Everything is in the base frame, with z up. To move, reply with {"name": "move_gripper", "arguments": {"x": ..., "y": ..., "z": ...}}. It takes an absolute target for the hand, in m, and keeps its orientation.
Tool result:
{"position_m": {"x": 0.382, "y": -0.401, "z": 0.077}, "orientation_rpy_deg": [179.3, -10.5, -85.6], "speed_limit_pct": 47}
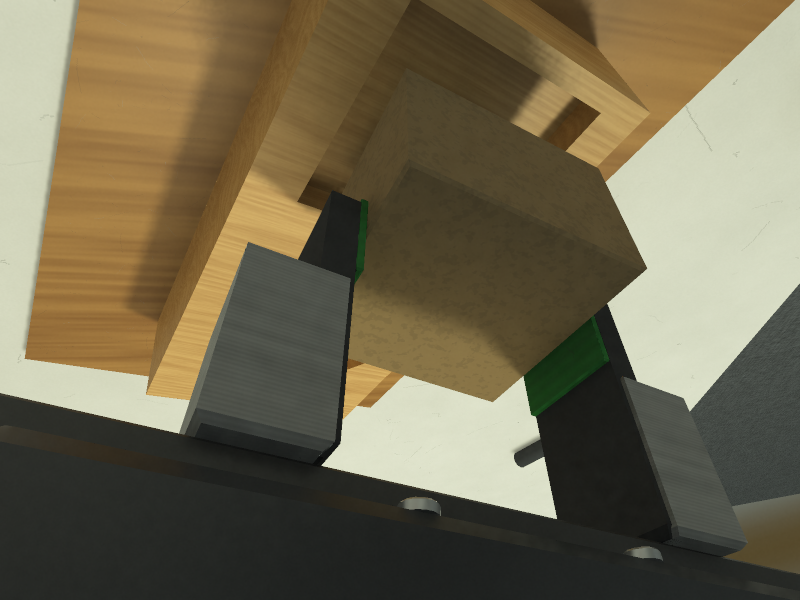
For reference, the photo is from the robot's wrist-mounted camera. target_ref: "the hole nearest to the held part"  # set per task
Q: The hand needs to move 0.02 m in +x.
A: {"name": "move_gripper", "arguments": {"x": 0.402, "y": -0.401, "z": 0.077}}

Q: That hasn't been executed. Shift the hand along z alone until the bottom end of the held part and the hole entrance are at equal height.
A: {"name": "move_gripper", "arguments": {"x": 0.382, "y": -0.401, "z": 0.065}}
